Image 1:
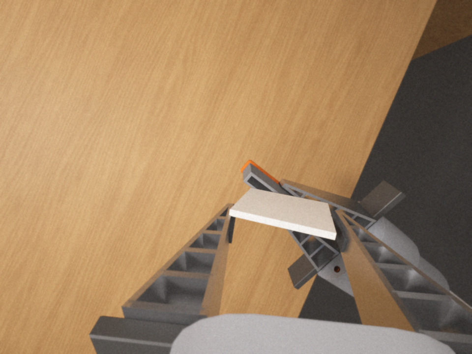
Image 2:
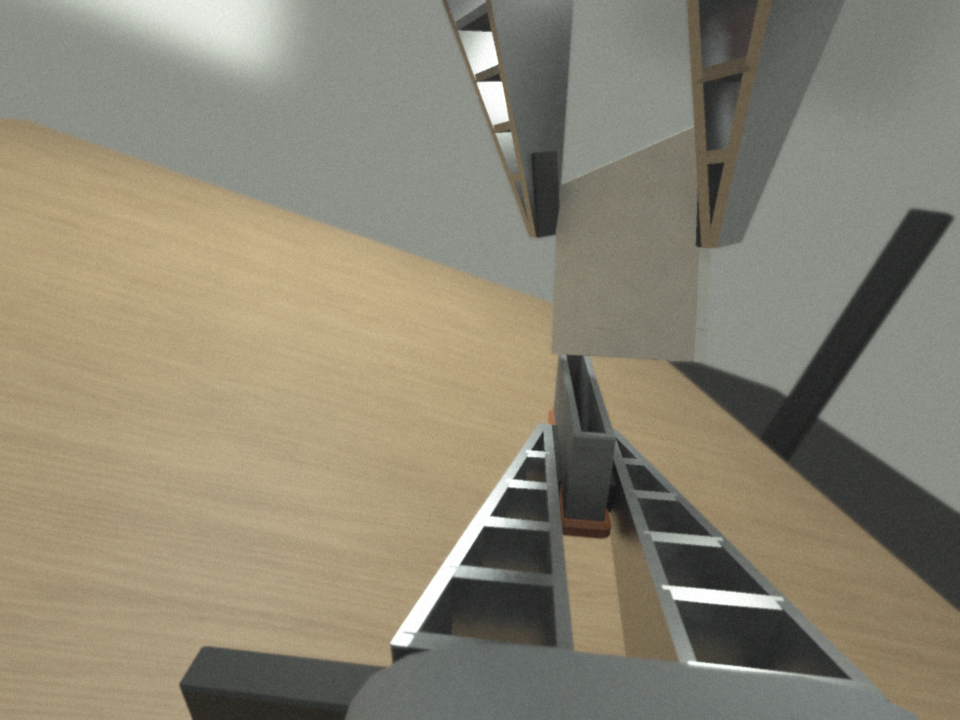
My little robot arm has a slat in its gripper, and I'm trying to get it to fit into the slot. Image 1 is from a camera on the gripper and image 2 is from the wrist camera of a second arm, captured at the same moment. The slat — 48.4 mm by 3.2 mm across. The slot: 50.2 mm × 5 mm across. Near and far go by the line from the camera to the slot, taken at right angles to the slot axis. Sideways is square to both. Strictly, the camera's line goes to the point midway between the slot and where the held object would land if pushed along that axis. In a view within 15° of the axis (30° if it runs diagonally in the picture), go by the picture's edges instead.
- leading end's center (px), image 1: (287, 197)
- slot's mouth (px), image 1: (278, 200)
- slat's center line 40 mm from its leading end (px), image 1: (281, 218)
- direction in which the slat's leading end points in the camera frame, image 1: [0.28, -0.17, 0.95]
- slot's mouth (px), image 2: (581, 384)
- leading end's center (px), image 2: (615, 357)
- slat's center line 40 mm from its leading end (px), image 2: (622, 191)
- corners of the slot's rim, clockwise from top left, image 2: (565, 350), (582, 351), (606, 433), (581, 431)
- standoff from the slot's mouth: 7.6 mm
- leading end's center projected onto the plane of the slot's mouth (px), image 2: (611, 386)
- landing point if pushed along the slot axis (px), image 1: (285, 192)

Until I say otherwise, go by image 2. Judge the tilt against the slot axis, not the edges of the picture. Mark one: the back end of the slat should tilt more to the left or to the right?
right

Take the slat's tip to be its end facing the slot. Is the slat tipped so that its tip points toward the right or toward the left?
Its tip points toward the right.

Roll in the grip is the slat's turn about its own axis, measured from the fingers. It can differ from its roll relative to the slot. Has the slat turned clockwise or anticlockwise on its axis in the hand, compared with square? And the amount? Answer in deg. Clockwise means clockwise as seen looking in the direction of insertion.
clockwise, 5°

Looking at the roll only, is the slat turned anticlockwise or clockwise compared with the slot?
anticlockwise

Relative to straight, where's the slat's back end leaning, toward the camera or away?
It's leaning away from the camera.

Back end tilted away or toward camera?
away
